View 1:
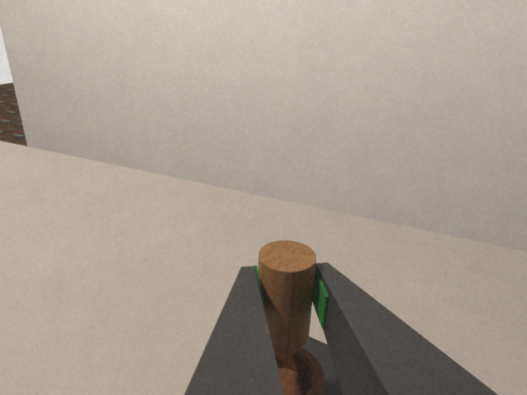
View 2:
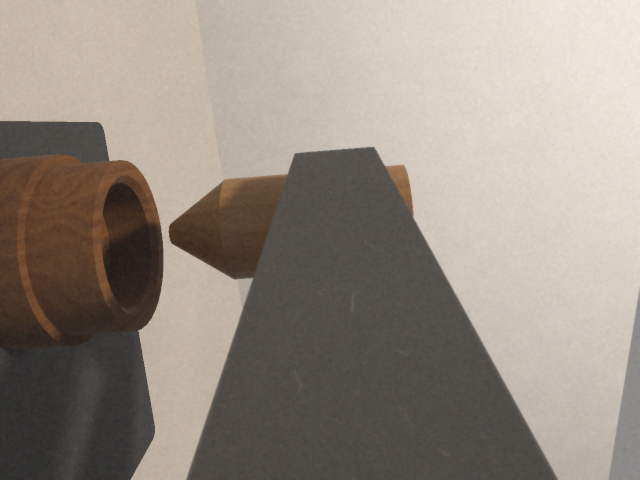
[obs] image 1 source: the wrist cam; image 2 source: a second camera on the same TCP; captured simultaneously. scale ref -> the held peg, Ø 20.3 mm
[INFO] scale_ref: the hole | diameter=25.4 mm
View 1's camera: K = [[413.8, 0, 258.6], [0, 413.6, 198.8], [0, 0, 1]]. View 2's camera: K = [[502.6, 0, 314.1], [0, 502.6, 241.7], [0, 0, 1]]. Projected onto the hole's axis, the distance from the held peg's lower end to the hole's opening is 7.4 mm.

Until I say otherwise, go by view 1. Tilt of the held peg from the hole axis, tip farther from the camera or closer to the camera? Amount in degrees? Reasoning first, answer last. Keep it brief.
If it were straight, the held peg would be seen about 44° from end-on
It's seen about 44° from end-on
Its rear end leans 44 - 44 = 0°
Final answer: 0 degrees
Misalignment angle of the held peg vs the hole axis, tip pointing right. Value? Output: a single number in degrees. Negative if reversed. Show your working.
Tip at (281, 354)
30 mm back along its center line: (285, 294)
If it were straight, that would be at (285, 294)
The difference has a component of 0.1 px left
At about 2.72 px/mm, that's 0.1 / 2.72 = 0.0 mm
Its rear end leans asin(0.0 / 30) = 0° that way
Final answer: 0
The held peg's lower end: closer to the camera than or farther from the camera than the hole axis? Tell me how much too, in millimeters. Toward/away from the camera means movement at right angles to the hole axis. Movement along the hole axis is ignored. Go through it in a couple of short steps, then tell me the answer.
View 1: tip at (281, 354), hole at (281, 373)
View 2: tip at (172, 233), hole at (133, 245)
Let g be the gap along the axis, d the offset away from view 1's camera, and s the offset to the right in view 1
s ≈ -0.4 mm
In view 1 it looks 6.7 mm out along the axis: 0.67 g + 0.74 d = 6.7
In view 2 it looks 7.5 mm out along the axis: 0.93 g + 0.29 d + 0.24 s = 7.5
Solving: g = 7.4 mm, d = 2.3 mm
Final answer: 2.3 mm farther
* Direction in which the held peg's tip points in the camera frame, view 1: [-0.02, 0.90, 0.43]
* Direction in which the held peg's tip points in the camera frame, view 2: [-1.00, 0.07, 0.04]
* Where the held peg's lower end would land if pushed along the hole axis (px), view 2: (136, 236)
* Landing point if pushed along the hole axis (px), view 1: (280, 368)
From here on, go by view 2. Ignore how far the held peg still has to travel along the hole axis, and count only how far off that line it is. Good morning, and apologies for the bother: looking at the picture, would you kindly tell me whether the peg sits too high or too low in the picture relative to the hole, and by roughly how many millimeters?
Too high, by 1.8 mm
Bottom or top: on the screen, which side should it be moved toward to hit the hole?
bottom
